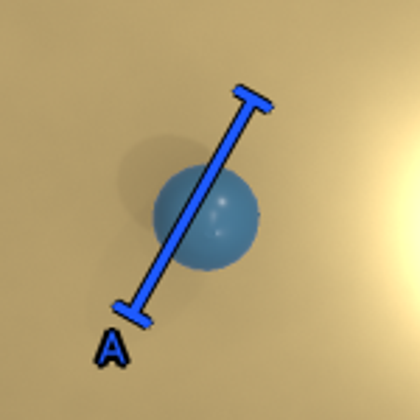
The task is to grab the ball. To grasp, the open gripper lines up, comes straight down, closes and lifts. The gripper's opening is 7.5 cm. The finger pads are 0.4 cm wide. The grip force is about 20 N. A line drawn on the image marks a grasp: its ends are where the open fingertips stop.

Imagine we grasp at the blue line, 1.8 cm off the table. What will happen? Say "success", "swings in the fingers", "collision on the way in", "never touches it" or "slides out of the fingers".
success
